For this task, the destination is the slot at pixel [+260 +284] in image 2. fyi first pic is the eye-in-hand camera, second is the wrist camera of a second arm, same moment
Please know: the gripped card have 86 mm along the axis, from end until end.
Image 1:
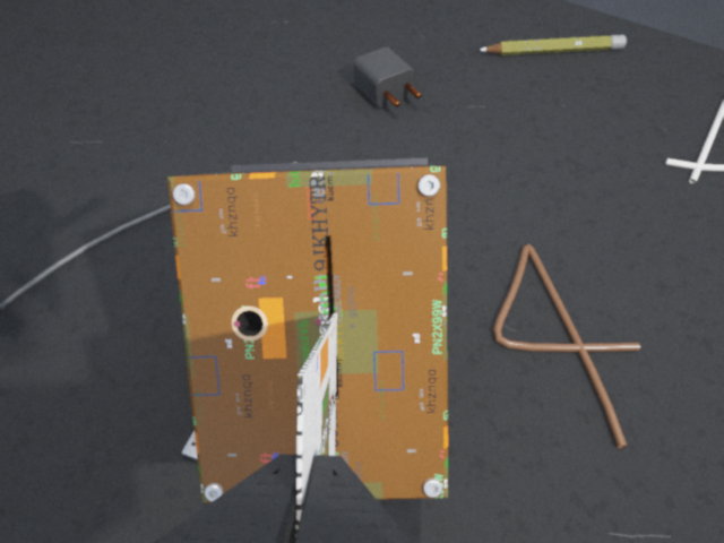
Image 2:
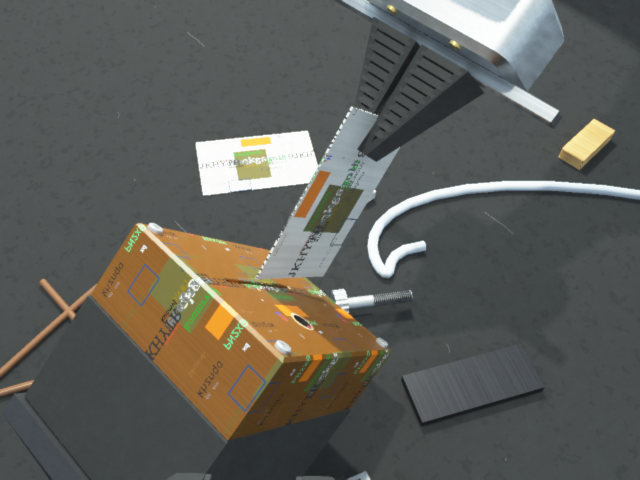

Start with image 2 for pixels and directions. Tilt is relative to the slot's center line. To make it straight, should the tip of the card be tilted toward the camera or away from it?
The tip should be tilted 8° toward the camera.
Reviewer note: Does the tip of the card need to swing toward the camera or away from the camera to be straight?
The tip needs to swing 8° toward the camera.
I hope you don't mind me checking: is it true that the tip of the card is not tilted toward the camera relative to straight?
Yes
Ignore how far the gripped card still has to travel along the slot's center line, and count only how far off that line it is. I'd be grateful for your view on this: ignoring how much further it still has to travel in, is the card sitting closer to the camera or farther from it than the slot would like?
farther
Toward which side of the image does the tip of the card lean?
Right
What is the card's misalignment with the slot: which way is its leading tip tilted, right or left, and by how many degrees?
Right, 4 degrees
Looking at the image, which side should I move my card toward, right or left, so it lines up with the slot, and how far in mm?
Left, 10 mm
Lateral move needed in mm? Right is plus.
-10 mm
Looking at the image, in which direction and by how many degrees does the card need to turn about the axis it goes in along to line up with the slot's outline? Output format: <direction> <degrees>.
counterclockwise 3
